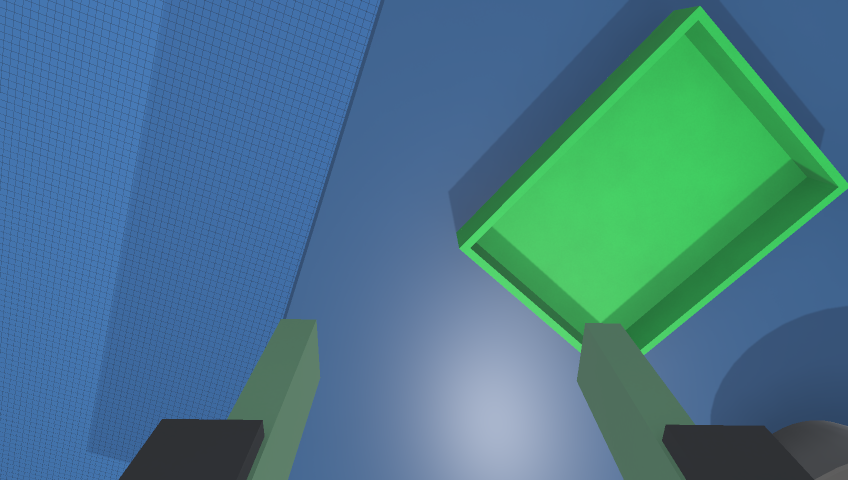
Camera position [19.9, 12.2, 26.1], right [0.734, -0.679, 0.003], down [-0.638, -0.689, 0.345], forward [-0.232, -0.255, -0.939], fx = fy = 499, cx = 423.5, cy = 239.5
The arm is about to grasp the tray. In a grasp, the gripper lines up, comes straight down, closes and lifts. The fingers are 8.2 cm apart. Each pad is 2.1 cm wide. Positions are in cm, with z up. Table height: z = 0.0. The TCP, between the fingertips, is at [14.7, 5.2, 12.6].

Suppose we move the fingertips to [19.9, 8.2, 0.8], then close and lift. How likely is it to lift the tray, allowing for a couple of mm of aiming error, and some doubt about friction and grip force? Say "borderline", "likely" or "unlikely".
unlikely
